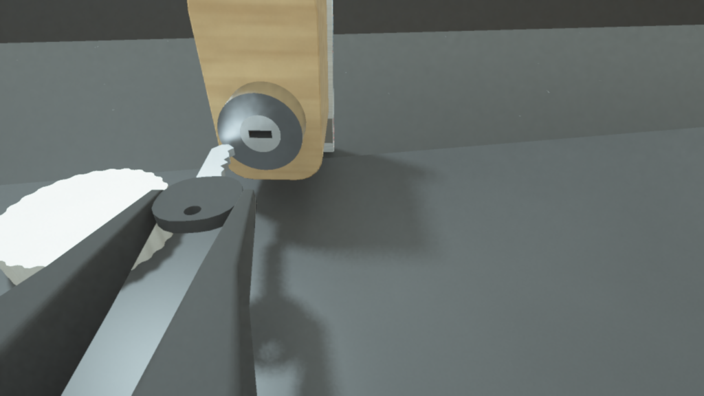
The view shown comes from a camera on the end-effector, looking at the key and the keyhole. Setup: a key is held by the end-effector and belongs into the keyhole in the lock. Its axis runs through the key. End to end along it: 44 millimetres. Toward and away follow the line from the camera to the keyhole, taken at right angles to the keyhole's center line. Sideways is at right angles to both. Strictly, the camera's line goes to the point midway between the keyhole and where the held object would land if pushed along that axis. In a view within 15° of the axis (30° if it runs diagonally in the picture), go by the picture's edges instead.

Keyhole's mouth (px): (260, 134)
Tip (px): (226, 148)
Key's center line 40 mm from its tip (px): (193, 217)
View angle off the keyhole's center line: 30°
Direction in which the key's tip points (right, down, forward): [-0.11, -0.54, 0.84]
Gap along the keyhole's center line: 1.9 mm
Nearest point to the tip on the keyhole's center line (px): (259, 136)
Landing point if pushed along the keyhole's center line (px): (227, 145)
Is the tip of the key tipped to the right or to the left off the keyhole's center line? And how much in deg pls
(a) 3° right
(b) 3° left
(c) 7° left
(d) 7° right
b
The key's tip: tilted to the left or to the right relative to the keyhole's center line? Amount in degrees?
Left, 3°
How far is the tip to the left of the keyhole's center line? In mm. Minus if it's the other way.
7.6
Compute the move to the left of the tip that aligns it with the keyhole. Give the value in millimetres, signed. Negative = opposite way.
-7.6
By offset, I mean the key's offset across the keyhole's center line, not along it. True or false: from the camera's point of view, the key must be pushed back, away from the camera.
False
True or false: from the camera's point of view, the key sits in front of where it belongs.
False
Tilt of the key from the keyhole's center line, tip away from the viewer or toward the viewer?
Away
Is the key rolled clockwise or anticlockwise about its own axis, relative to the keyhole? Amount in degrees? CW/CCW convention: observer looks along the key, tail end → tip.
Anticlockwise, 1°
